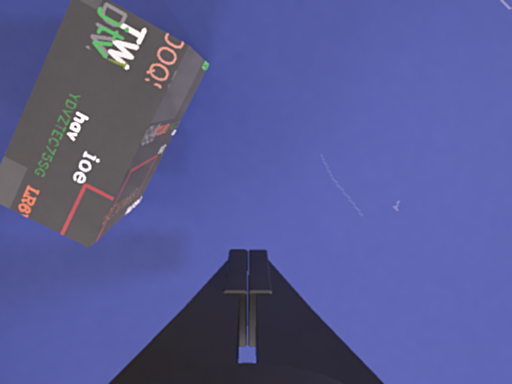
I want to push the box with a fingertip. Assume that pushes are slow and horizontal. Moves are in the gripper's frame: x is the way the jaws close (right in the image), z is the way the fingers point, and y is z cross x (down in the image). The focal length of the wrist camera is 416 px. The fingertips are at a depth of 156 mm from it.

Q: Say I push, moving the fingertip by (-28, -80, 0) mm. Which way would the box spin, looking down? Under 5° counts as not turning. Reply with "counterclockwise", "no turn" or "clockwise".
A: counterclockwise

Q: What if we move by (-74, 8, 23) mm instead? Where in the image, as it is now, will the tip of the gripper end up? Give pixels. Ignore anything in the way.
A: (76, 266)

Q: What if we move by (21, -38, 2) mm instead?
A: (306, 172)

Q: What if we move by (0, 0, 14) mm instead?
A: (248, 257)
